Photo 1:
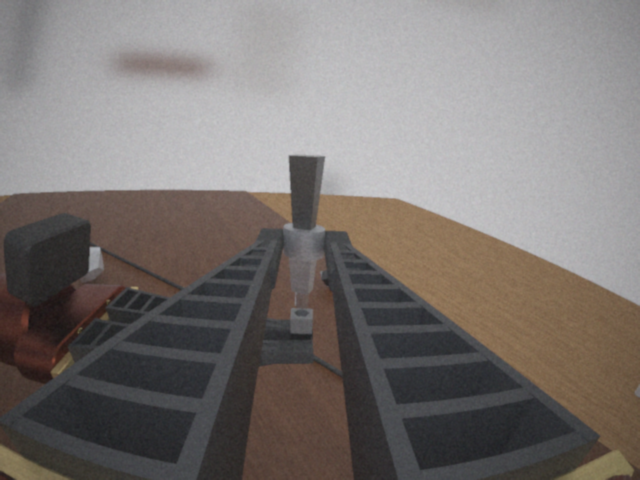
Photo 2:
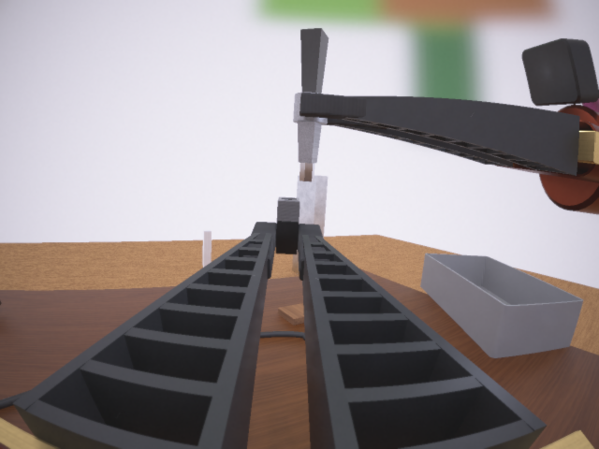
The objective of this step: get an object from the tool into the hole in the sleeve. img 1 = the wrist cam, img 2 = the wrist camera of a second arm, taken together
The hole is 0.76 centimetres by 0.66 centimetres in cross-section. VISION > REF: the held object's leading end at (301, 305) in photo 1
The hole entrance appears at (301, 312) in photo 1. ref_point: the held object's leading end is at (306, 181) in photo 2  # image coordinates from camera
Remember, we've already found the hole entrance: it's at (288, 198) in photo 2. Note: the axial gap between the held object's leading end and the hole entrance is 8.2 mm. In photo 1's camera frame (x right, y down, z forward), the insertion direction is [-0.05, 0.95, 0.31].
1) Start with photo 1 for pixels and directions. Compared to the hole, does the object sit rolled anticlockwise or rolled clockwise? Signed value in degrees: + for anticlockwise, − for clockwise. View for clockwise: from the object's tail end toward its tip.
-21
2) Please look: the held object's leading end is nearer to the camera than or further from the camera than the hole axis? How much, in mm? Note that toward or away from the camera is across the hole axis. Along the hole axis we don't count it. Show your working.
Photo 1: tip at (301, 305), hole at (301, 312)
Photo 2: tip at (306, 181), hole at (288, 198)
Let g be the gap along the axis, d the offset away from photo 1's camera, and s the offset to the right in photo 1
s ≈ -0.1 mm
In photo 1 it looks 3.4 mm out along the axis: 0.86 g + 0.51 d = 3.4
In photo 2 it looks 7.3 mm across the axis (right is positive): -1.0 d = 7.3
Solving: g = 8.3 mm, d = -7.3 mm
So: Nearer, 7.3 mm
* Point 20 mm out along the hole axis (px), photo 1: (302, 276)
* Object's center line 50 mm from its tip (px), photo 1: (305, 198)
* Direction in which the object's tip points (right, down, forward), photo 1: [-0.05, 0.95, 0.31]
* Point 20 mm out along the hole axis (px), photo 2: (291, 153)
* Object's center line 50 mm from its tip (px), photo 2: (313, 69)
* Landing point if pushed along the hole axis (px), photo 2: (305, 199)
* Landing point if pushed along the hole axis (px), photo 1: (301, 320)
